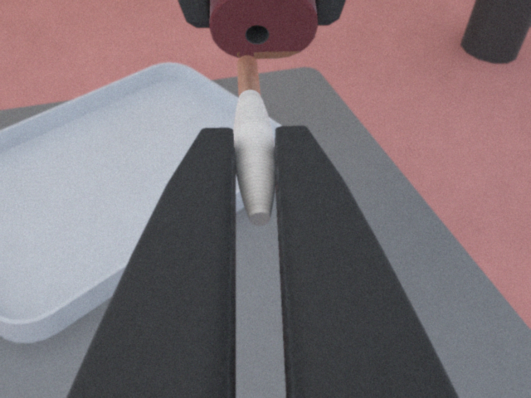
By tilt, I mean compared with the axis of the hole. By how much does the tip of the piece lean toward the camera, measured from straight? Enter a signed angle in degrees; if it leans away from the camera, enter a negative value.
-7°
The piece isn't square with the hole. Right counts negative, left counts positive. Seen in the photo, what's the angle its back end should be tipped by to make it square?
2°
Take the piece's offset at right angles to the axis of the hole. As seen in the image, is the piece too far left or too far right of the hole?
Too far left
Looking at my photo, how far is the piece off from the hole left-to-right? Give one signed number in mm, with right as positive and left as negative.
-2.2 mm
